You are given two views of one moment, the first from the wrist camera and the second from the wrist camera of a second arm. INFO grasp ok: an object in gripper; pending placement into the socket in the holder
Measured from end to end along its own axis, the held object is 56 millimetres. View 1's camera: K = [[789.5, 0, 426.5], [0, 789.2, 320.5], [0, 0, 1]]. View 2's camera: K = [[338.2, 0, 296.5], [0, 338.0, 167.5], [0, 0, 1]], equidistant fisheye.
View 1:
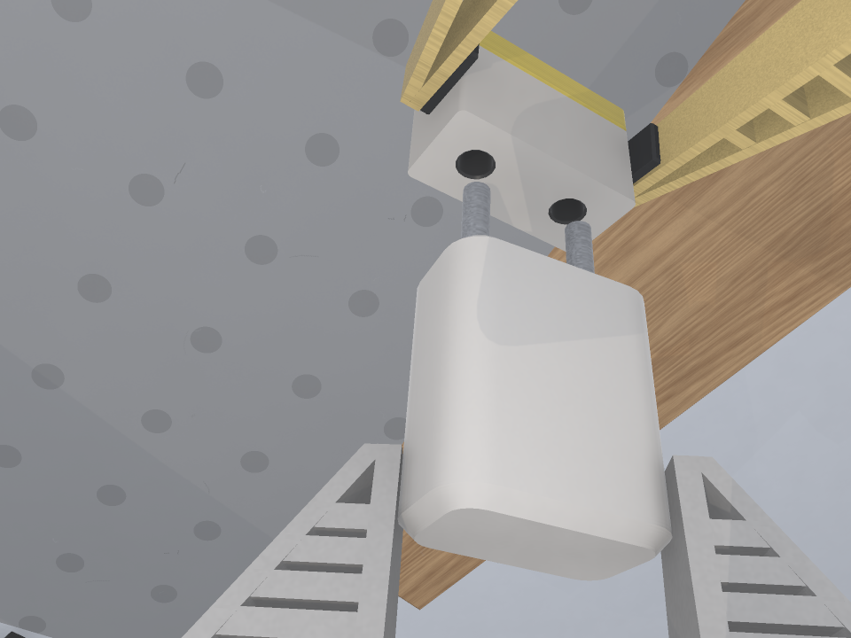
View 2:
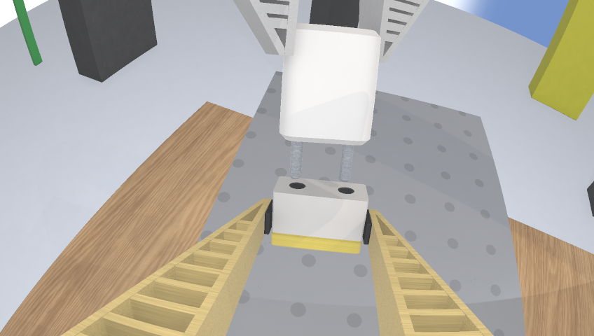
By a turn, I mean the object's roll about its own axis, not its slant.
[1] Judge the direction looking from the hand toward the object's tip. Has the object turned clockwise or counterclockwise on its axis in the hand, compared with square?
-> clockwise

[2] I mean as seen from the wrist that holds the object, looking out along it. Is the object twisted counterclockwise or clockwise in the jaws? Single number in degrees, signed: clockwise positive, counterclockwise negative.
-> 27

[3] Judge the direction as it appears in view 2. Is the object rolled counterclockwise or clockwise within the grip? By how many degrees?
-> clockwise, 27 deg
